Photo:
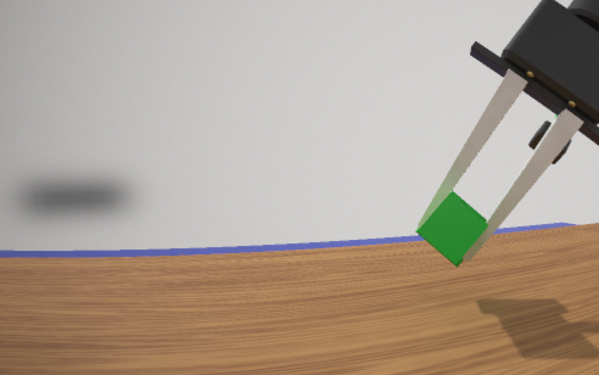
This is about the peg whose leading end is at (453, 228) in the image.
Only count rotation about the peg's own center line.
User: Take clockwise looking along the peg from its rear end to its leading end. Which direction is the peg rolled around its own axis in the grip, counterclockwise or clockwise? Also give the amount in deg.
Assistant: counterclockwise, 6°
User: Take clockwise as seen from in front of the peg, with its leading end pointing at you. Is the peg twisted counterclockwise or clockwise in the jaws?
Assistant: clockwise
